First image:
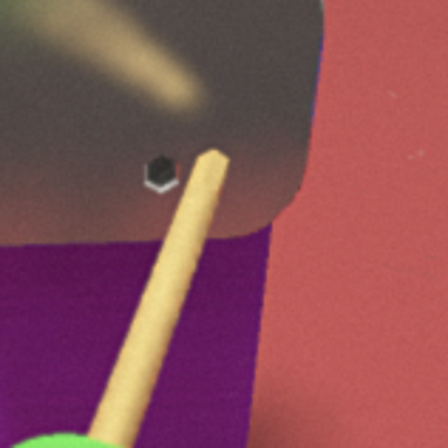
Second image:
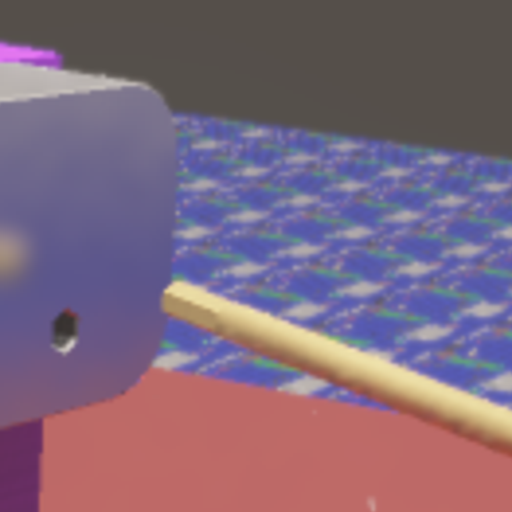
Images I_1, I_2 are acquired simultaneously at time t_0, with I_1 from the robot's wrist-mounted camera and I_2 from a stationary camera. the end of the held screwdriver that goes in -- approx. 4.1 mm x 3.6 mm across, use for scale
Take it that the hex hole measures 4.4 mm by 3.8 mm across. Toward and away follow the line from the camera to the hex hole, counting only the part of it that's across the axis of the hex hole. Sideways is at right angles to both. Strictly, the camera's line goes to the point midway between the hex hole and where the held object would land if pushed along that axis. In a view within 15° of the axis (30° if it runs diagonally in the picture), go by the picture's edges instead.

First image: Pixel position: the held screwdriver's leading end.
(213, 165)
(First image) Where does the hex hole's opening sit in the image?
(161, 173)
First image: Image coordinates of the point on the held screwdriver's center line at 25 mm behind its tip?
(179, 256)
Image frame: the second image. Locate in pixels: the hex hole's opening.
(65, 330)
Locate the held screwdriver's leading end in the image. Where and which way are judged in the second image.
(174, 298)
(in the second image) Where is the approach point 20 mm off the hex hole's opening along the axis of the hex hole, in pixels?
(210, 365)
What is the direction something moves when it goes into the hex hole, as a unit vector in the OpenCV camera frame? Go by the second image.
[-0.78, -0.20, 0.59]
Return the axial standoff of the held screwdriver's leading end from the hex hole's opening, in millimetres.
11.0
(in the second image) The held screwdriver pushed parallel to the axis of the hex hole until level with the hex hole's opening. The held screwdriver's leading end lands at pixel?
(96, 281)
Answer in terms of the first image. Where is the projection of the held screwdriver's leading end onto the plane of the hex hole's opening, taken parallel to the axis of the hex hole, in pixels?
(202, 133)
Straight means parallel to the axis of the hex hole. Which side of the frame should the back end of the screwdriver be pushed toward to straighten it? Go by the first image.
Right
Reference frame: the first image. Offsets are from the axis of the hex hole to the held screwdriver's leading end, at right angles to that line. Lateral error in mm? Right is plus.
6.4 mm
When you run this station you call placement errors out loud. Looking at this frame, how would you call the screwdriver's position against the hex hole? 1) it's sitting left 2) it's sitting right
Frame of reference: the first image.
2
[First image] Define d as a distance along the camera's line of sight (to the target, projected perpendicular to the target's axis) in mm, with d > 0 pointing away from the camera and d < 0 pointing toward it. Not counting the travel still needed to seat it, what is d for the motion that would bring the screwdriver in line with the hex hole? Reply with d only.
2.9
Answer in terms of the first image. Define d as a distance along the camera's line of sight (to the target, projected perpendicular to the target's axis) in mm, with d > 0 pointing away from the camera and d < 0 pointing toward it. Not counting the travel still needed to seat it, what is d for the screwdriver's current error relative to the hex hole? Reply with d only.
-2.9
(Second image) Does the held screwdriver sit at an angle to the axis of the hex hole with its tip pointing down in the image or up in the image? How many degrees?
6.2° up
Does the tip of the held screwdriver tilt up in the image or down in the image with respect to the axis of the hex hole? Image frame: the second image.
up
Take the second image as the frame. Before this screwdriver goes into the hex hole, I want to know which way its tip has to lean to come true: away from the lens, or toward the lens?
Toward the lens
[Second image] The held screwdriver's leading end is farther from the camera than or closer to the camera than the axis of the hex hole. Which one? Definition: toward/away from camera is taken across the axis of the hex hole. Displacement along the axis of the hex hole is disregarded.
farther
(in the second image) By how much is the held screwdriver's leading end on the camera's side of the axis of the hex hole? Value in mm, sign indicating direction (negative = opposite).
-3.4
